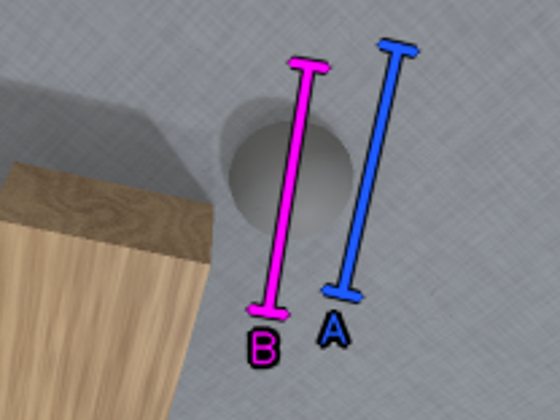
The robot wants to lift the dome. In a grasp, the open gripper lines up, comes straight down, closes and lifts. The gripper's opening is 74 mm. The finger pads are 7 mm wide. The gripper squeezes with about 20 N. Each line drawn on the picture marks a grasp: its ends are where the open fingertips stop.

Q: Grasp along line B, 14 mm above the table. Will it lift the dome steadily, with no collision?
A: No
